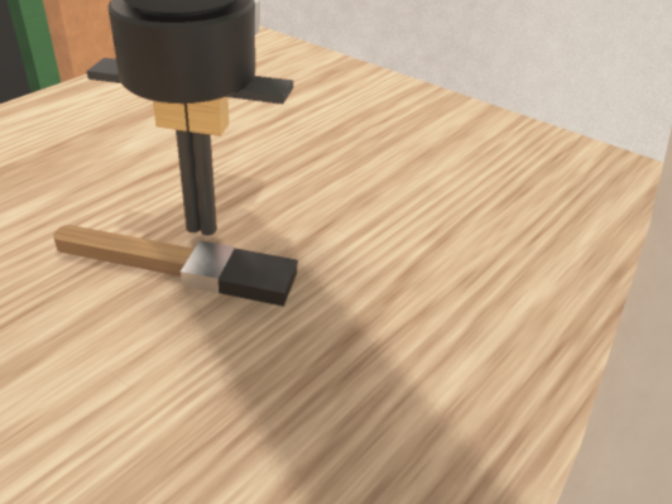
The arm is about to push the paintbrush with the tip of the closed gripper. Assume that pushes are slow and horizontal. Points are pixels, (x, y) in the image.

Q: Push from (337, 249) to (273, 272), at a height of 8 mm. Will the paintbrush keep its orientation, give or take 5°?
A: No
